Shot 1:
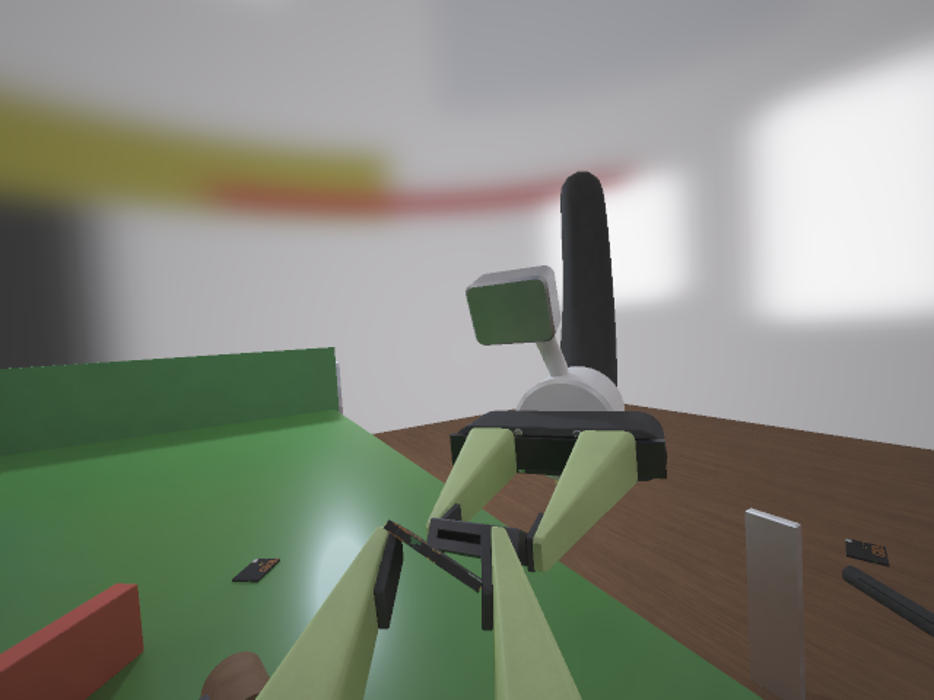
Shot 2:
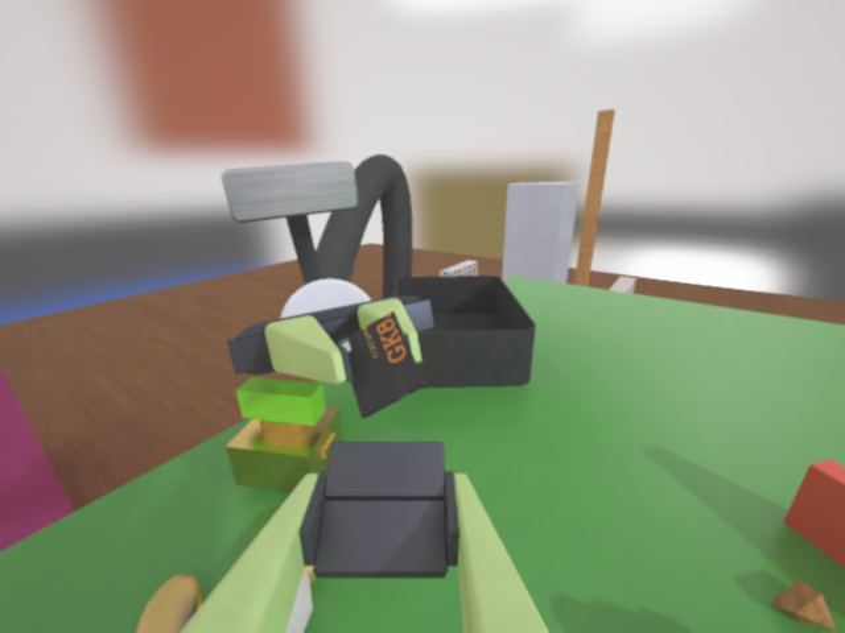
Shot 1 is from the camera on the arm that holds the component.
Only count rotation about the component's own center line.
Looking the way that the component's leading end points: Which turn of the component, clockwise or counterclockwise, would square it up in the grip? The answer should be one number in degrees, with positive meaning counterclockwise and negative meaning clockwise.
30
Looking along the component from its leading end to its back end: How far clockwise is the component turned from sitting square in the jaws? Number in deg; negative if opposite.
-30
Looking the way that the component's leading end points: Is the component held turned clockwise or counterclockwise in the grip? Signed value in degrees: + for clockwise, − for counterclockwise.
30
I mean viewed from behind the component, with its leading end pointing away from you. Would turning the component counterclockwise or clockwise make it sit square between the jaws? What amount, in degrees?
30° counterclockwise
